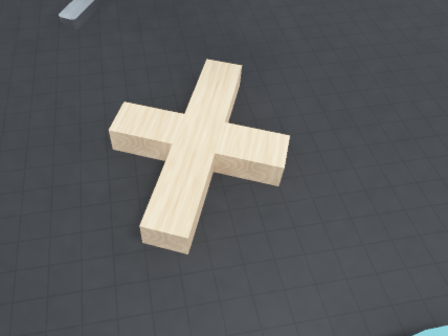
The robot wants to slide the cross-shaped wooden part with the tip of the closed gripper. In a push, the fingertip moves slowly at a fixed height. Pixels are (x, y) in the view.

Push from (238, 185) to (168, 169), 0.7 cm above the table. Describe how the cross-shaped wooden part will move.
It slides, and turns clockwise by about 25° (seen from above).
